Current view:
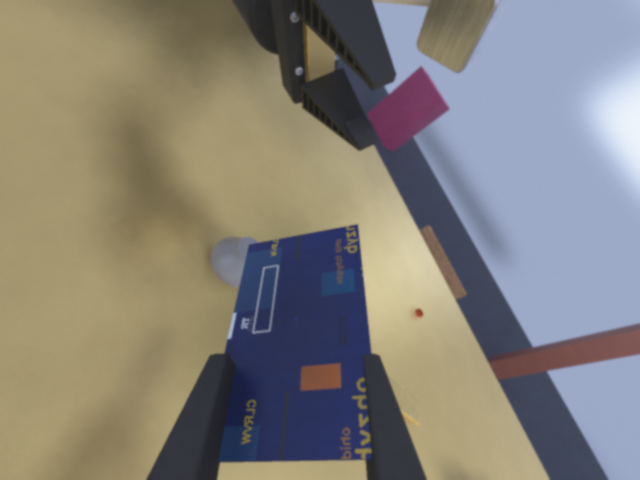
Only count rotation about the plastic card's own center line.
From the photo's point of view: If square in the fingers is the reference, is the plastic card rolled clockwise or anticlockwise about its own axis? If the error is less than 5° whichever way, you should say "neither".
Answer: Anticlockwise
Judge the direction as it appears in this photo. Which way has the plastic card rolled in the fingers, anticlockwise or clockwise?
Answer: Anticlockwise
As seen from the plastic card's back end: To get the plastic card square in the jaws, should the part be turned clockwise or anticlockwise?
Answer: Clockwise
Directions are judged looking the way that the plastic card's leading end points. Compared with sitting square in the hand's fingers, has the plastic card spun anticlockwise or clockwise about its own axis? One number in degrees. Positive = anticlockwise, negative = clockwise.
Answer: 16
